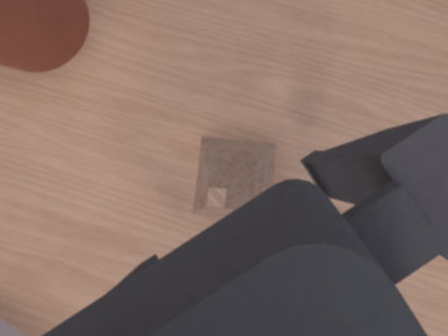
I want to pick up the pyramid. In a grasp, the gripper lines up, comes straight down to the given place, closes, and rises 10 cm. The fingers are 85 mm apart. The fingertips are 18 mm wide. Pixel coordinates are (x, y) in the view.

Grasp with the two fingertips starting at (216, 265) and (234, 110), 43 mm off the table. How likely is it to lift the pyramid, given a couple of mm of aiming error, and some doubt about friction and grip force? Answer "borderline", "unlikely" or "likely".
likely
